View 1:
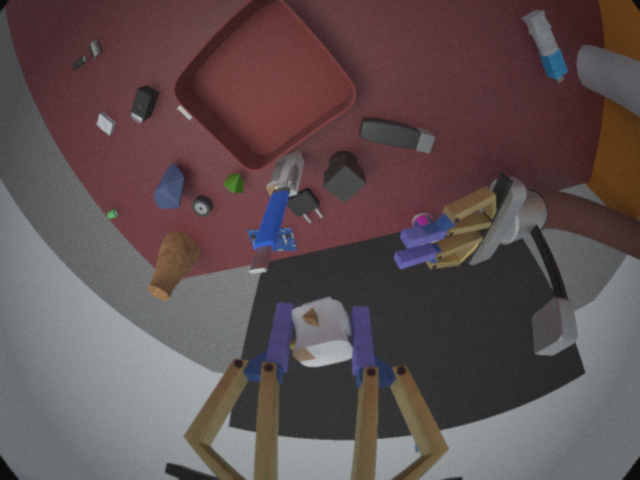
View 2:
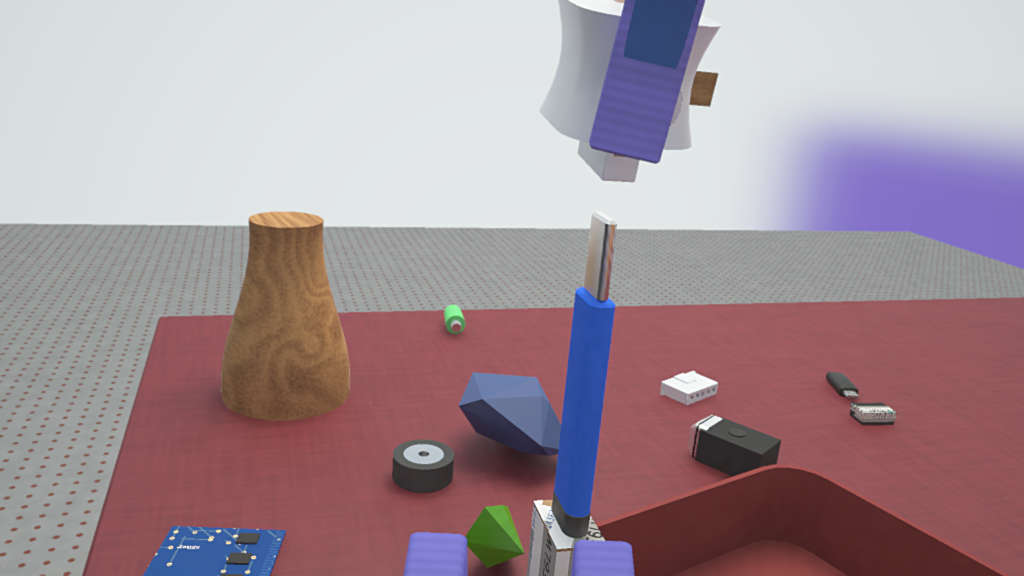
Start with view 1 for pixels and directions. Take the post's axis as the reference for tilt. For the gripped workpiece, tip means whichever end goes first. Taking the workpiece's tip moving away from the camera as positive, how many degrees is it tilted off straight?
6°

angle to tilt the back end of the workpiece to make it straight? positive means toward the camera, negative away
-6°

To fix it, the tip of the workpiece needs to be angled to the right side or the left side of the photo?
It needs to be angled to the right side.

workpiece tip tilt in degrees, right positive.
-8

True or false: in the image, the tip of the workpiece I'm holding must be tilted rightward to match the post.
True

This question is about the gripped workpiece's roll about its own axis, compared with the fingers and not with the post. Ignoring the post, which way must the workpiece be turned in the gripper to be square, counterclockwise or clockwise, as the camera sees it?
It must be turned clockwise in the gripper.

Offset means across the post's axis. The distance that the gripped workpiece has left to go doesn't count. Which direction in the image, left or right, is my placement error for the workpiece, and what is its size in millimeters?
Right, 41.6 mm

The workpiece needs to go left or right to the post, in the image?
Left

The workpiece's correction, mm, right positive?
-41.6 mm
